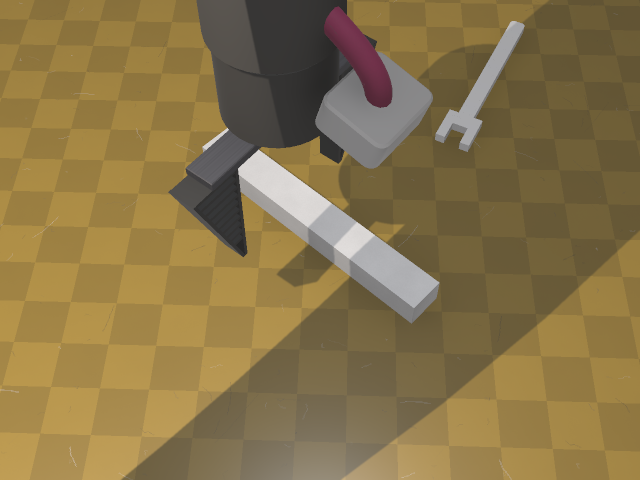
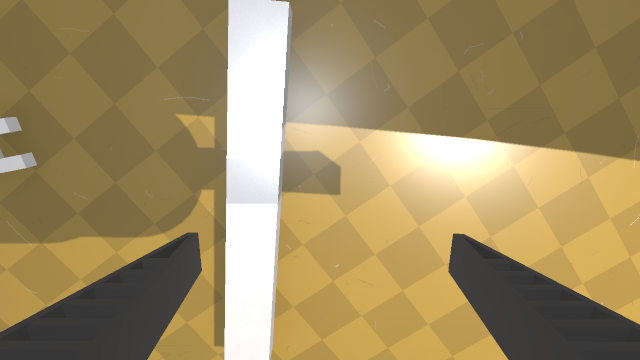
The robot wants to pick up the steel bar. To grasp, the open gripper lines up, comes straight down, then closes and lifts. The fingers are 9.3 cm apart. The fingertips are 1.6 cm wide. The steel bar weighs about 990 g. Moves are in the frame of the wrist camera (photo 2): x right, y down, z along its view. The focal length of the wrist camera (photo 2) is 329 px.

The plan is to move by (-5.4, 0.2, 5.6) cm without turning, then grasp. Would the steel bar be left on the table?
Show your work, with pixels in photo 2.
Open fingertips: (137, 232) and (309, 233)
Their height above the table: 2.6 cm
Way in: clear.
Between the pads: nothing. They close 0.5 cm short of it.
Answer: Yes.
